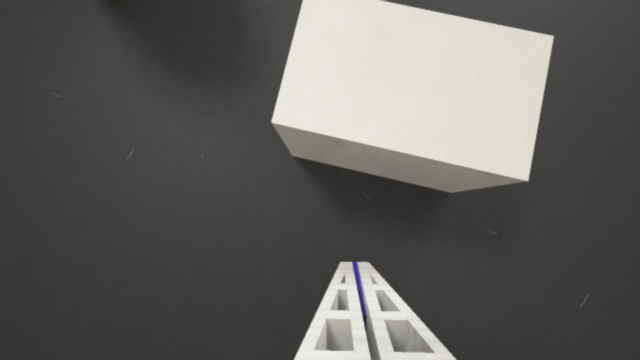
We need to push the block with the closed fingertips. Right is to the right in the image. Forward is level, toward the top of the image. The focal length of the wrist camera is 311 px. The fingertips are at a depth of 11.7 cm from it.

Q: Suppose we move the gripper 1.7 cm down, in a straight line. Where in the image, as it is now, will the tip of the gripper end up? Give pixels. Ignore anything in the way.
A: (350, 269)

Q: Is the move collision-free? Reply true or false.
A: true
